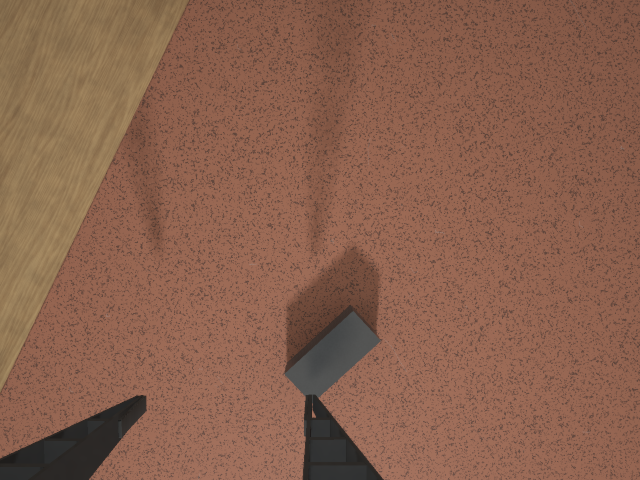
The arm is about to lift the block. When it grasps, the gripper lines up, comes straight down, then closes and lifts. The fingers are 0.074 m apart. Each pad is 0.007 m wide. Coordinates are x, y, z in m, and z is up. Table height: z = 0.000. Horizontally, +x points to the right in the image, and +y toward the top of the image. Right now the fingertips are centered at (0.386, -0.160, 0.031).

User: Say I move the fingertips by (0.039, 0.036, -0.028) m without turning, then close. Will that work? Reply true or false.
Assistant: false

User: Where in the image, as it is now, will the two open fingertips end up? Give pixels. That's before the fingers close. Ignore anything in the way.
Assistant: (244, 311) and (379, 311)

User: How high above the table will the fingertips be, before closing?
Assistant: 0.003 m
